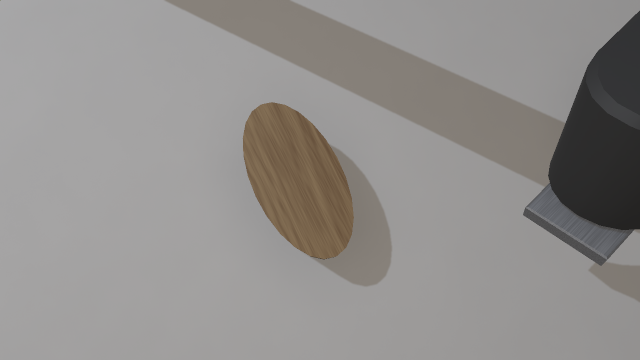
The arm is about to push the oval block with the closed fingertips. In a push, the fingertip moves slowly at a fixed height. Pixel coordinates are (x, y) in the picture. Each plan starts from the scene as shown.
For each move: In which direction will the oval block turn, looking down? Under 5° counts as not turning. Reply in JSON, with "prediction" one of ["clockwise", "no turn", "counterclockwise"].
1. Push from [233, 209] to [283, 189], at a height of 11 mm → {"prediction": "no turn"}
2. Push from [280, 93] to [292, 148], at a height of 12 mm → {"prediction": "no turn"}
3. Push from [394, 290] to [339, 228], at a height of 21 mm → {"prediction": "no turn"}
